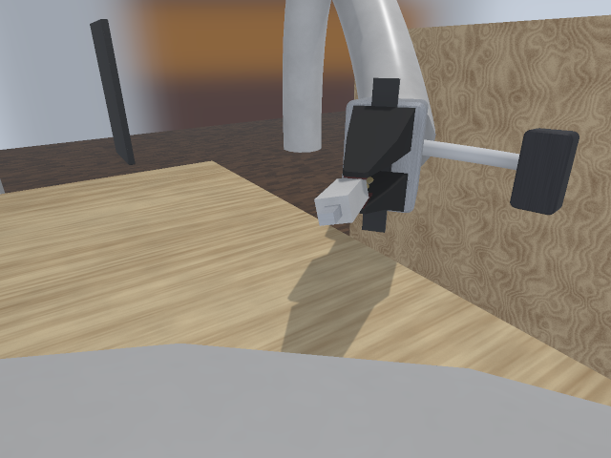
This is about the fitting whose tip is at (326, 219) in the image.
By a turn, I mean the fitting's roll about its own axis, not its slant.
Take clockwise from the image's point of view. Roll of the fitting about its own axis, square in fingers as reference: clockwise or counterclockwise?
counterclockwise
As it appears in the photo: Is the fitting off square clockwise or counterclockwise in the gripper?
counterclockwise
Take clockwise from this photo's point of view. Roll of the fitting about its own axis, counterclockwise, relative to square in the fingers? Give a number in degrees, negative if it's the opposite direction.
14
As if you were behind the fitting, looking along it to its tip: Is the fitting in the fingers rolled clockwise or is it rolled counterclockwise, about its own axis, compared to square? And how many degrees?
14 deg clockwise
